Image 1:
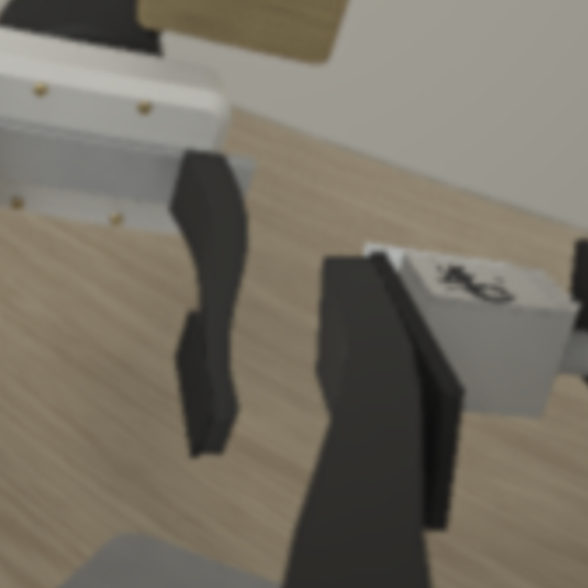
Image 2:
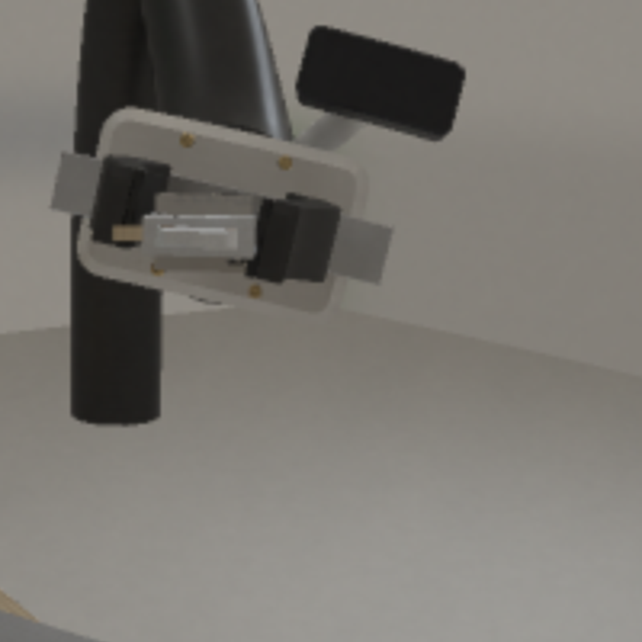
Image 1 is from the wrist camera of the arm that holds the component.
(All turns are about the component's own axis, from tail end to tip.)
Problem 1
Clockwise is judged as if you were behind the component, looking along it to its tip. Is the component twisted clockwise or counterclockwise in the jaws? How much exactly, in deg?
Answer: 11 deg clockwise

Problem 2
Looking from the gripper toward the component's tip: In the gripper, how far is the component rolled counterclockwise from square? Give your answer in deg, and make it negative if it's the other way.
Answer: -11

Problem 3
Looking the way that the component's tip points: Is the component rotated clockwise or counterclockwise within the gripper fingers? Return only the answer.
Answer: clockwise

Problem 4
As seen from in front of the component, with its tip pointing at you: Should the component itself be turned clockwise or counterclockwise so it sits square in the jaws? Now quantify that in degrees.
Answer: 11 deg clockwise
